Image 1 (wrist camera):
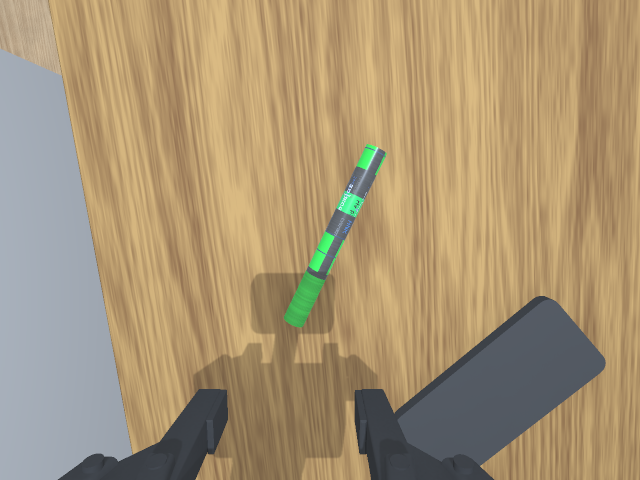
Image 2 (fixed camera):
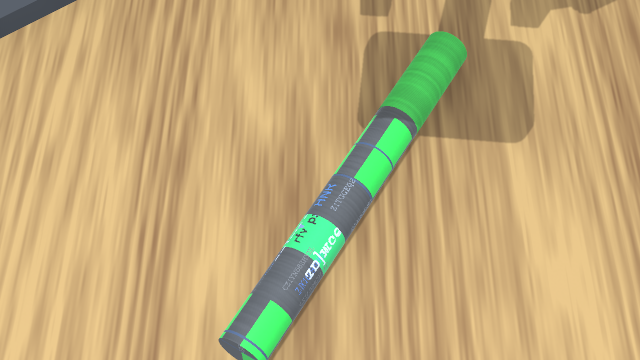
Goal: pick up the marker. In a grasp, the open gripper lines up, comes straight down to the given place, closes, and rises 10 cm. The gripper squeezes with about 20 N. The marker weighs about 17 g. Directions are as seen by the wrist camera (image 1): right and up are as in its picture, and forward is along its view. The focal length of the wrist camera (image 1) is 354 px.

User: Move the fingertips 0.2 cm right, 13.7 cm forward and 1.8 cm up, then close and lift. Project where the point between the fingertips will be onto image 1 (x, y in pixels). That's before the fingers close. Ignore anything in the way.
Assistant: (308, 292)

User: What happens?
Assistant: It slips out of the fingers as they lift.

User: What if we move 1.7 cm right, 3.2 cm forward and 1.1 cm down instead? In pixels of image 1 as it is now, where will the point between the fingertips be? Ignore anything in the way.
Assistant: (337, 395)

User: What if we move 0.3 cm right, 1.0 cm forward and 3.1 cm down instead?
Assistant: (302, 474)
